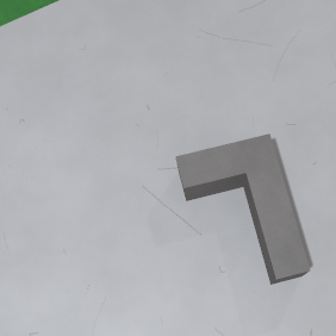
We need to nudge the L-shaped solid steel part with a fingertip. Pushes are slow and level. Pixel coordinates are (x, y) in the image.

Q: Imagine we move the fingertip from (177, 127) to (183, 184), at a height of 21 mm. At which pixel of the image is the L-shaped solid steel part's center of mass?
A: (251, 198)

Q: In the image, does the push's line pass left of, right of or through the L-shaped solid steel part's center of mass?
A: Left of it

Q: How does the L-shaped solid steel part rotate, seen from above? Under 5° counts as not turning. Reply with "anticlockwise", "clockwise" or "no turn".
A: anticlockwise
